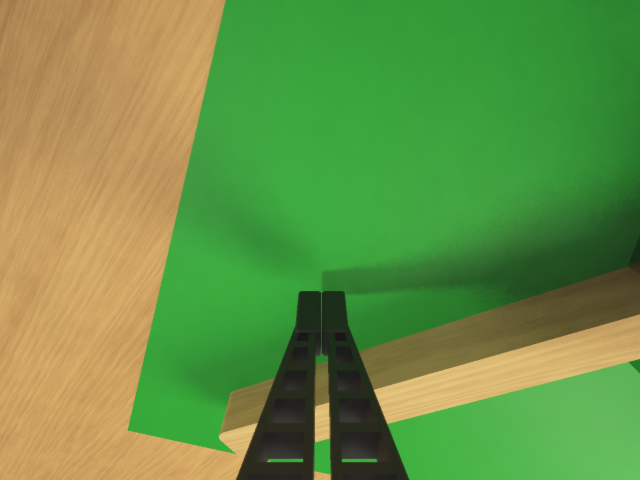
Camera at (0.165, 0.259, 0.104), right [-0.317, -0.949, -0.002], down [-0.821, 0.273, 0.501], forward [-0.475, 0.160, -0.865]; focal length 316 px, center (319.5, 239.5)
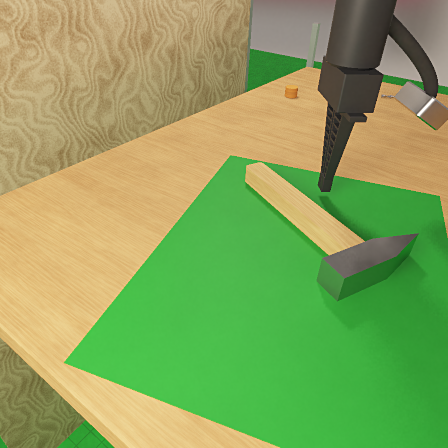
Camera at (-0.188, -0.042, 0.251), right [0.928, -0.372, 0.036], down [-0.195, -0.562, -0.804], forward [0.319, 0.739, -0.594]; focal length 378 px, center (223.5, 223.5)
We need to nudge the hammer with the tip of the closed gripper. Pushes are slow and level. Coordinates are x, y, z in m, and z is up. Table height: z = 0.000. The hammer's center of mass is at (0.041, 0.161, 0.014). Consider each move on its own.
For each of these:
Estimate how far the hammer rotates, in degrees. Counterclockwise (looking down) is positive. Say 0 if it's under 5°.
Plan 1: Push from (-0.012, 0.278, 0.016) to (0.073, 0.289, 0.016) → -25
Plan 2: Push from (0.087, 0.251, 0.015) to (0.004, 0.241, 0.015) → 30
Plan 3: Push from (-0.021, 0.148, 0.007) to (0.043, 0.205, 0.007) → -46
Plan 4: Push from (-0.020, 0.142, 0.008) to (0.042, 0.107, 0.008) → 38
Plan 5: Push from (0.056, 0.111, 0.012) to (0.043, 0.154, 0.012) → 0
